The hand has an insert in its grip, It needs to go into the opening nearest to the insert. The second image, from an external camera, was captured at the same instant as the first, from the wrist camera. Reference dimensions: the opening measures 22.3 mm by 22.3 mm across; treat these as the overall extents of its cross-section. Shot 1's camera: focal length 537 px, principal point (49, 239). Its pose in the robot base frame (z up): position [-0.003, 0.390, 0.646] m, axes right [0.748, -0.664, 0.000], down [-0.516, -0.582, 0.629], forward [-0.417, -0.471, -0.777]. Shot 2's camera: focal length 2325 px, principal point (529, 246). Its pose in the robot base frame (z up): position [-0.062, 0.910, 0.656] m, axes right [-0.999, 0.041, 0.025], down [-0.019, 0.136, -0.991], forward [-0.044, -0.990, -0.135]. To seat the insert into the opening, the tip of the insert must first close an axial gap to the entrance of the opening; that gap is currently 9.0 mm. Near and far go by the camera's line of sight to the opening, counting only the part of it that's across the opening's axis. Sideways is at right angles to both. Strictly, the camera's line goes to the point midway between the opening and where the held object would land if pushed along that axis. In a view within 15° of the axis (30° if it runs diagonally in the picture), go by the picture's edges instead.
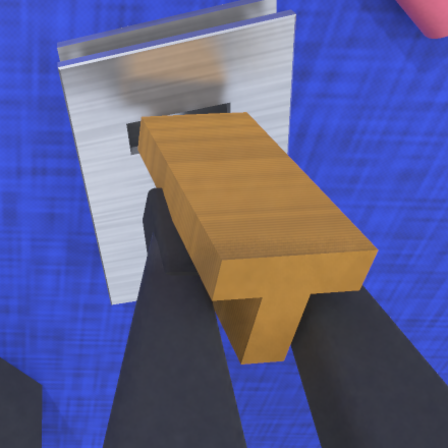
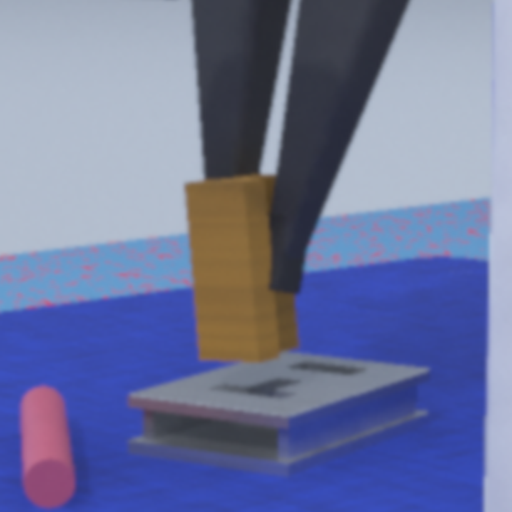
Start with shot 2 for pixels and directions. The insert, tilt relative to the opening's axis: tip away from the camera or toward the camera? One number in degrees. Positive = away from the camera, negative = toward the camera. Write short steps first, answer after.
If it were straight, the insert would be seen about 79° from end-on
It's seen about 82° from end-on
Its tail end leans 82 - 79 = 3° away from the camera, so its tip points toward the camera
Final answer: -3
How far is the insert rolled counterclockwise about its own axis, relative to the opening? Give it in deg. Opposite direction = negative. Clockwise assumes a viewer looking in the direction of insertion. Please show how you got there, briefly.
Across its tip, its midline runs from (228, 361) to (290, 347)
Matched to the opening, that would run from (236, 361) to (282, 347)
So it's rolled about 13° clockwise
Final answer: -13
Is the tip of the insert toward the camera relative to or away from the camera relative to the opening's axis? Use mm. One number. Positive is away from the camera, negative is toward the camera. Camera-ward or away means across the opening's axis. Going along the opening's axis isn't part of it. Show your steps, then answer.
Shot 2: tip at (259, 354), opening at (267, 386)
Shot 1: tip at (186, 162), opening at (181, 157)
Let g be the gap along the axis, d the offset away from shot 2's camera, and s the offset to the right in shot 2
s ≈ -1.9 mm
In shot 2 it looks 8.1 mm out along the axis: 0.98 g + 0.2 d = 8.1
In shot 1 it looks 1.4 mm out along the axis: 0.54 g + 0.79 d + 0.28 s = 1.4
Solving: g = 9.0 mm, d = -3.7 mm
Final answer: -3.7
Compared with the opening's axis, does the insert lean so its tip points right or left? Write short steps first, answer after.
Tip at (259, 354)
30 mm back along its center line: (249, 237)
If it were straight, that would be at (260, 237)
The difference has a component of 11.2 px left
At about 3.99 px/mm, that's 11.2 / 3.99 = 2.8 mm
Its tail end leans asin(2.8 / 30) = 5° that way, so its tip points right
Final answer: Right
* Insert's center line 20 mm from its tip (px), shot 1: (219, 215)
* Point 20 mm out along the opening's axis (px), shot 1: (200, 208)
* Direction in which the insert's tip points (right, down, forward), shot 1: [-0.10, -0.60, 0.79]
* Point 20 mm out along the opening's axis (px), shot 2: (268, 309)
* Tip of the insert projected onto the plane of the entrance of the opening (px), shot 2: (259, 389)
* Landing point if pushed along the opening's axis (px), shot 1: (178, 141)
